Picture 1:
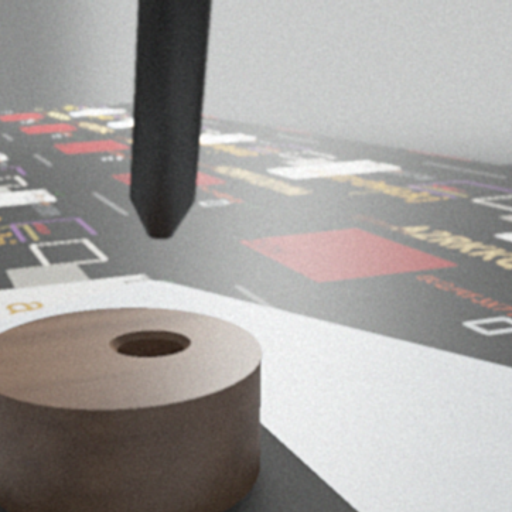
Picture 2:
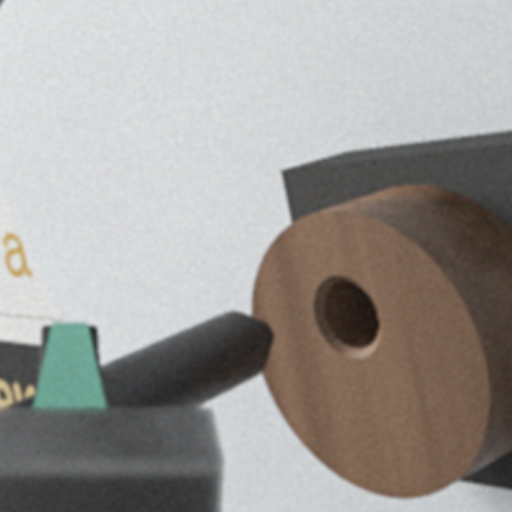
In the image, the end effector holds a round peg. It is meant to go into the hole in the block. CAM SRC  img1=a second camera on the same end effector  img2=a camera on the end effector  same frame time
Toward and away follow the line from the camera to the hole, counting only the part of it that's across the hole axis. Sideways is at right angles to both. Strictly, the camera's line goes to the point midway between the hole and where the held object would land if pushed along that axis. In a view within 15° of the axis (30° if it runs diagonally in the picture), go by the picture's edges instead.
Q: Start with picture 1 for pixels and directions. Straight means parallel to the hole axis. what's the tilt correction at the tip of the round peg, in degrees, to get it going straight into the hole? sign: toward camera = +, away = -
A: +10.5°

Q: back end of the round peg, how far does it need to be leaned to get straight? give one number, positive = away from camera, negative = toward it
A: +10.5°

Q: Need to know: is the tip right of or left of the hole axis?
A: right

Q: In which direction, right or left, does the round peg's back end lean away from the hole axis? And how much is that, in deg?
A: right, 4.7°

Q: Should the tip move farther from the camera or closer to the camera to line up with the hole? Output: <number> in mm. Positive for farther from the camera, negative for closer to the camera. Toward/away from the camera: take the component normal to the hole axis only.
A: -1

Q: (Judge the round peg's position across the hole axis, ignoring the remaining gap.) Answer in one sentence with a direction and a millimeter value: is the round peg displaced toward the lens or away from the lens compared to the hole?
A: It is displaced 1 mm away from the lens.
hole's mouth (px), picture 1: (150, 343)
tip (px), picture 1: (159, 234)
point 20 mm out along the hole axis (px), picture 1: (146, 229)
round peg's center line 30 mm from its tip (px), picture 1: (171, 46)
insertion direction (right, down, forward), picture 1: [0.05, 0.94, 0.33]
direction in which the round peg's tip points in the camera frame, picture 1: [-0.02, 0.87, 0.50]
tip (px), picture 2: (262, 334)
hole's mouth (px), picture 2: (346, 317)
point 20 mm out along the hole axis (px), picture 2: (261, 352)
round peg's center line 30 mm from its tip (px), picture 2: (142, 390)
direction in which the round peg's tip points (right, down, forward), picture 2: [0.67, -0.16, 0.72]
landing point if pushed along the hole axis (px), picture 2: (341, 302)
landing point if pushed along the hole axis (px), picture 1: (162, 340)
